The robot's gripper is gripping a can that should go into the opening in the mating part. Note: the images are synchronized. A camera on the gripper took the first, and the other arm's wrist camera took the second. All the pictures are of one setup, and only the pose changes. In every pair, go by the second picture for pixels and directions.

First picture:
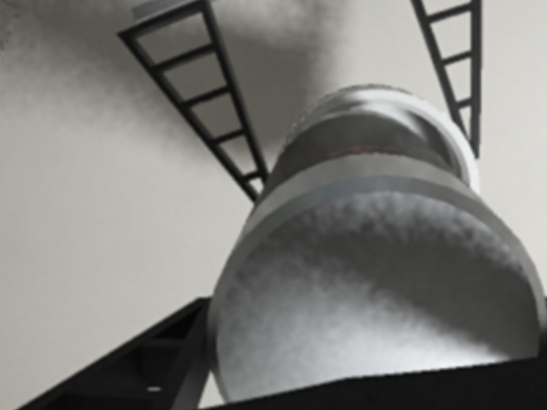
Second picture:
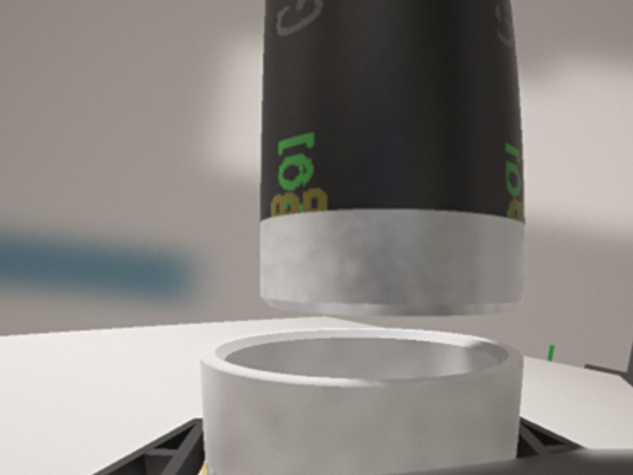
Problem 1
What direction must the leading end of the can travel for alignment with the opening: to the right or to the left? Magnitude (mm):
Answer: Left, 6 mm

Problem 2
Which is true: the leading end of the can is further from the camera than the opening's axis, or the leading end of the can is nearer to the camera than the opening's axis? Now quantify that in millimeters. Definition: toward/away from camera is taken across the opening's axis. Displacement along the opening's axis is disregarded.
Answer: Nearer, 4 mm

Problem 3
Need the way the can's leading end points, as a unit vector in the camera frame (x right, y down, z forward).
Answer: [0.00, 0.99, 0.13]

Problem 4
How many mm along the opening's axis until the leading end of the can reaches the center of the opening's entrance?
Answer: 10 mm

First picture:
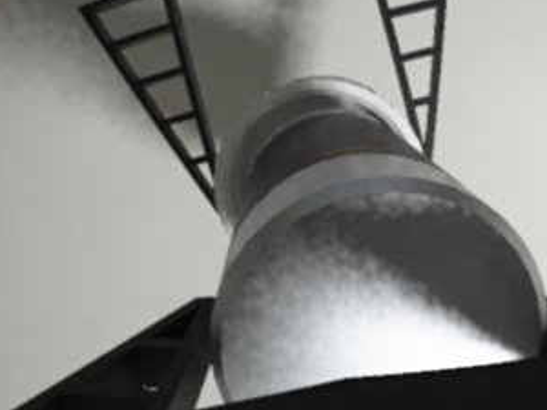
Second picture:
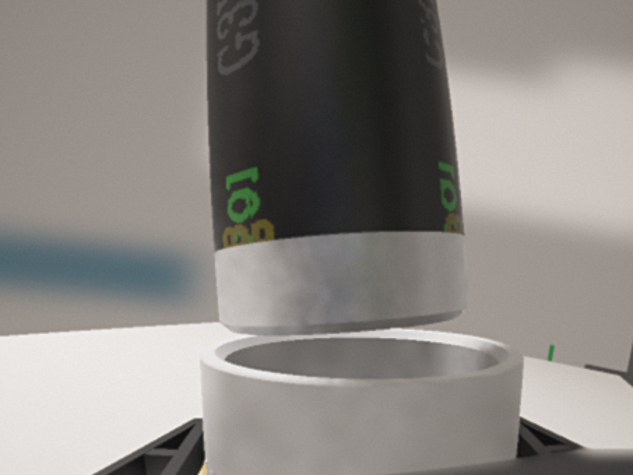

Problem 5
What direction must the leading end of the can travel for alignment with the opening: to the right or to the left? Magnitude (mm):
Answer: Right, 4 mm

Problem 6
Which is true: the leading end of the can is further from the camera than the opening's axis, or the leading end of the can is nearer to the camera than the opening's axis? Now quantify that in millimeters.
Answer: Further, 2 mm

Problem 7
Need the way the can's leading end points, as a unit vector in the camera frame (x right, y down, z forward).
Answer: [0.07, 0.99, 0.11]

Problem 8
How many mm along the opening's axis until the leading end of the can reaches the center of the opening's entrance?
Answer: 6 mm

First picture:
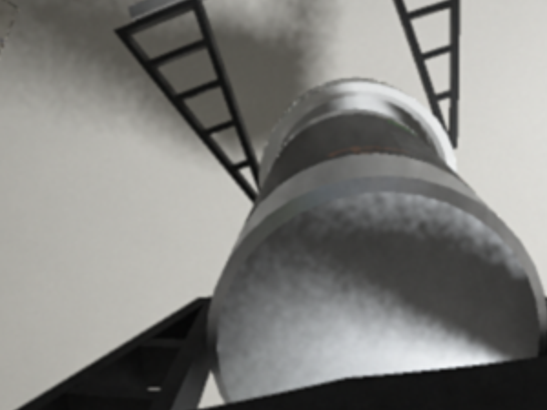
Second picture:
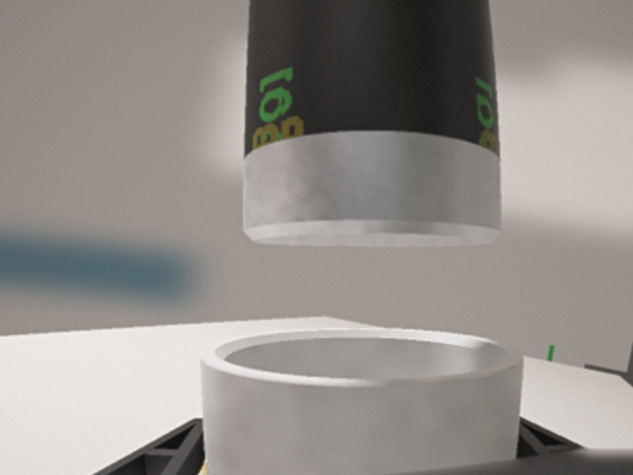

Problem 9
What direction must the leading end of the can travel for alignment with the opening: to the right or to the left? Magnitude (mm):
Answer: Left, 2 mm

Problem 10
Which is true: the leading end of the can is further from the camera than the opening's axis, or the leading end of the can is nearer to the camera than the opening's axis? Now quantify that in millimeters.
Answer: Nearer, 1 mm

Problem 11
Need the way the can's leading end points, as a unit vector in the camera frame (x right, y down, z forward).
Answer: [0.00, 0.99, 0.13]

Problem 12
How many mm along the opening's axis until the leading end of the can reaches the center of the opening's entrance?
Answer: 23 mm

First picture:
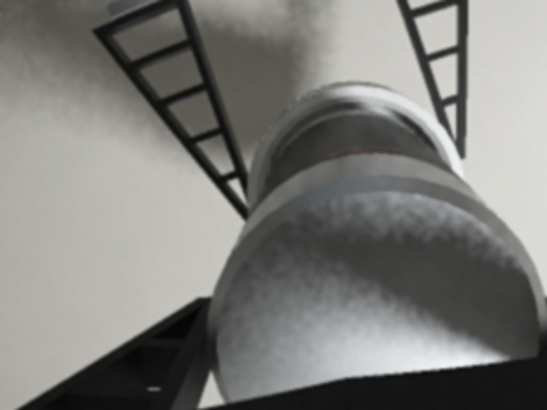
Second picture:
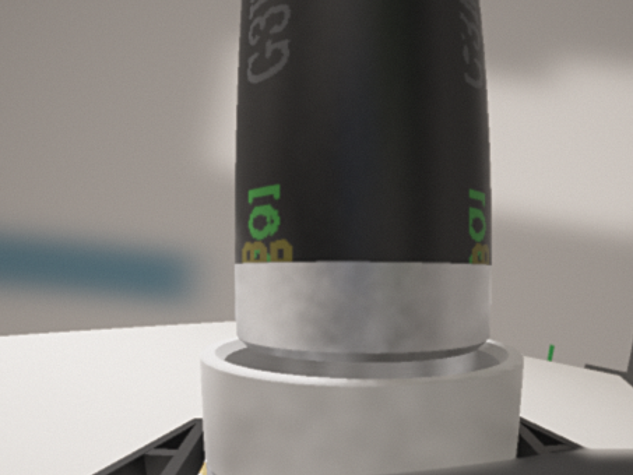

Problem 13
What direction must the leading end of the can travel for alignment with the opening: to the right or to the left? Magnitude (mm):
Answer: 0 mm

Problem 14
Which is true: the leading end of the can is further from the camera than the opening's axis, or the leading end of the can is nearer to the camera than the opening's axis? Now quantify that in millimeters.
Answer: Nearer, 1 mm

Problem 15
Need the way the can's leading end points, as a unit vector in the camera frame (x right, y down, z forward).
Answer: [0.00, 0.99, 0.13]

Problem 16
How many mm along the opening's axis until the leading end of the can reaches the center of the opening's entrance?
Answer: 1 mm

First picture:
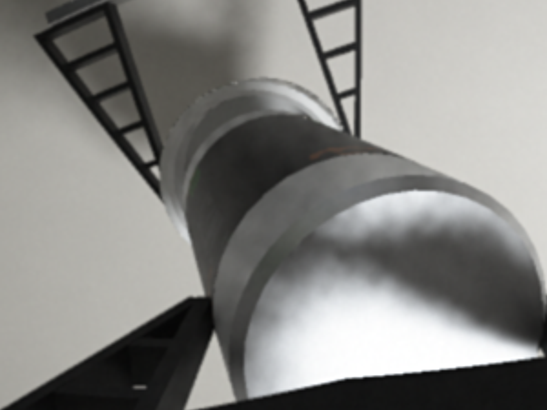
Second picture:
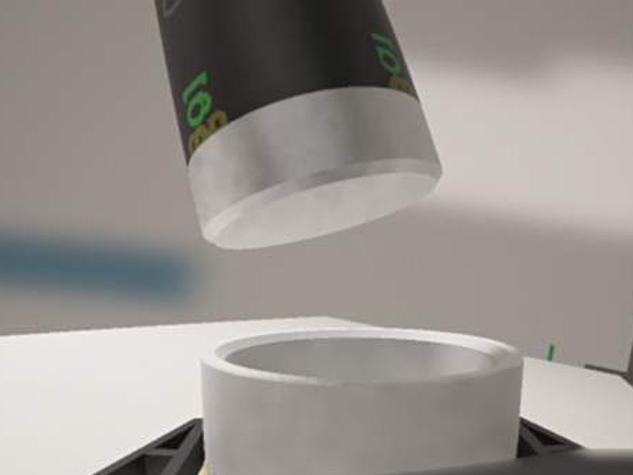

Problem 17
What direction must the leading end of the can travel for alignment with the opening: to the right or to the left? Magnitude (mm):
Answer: Right, 8 mm

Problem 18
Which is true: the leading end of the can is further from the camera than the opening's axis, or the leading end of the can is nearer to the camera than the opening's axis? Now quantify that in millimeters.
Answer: Further, 2 mm

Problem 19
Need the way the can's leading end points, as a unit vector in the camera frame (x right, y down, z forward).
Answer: [0.26, 0.97, 0.03]

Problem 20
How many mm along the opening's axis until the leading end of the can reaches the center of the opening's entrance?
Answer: 29 mm
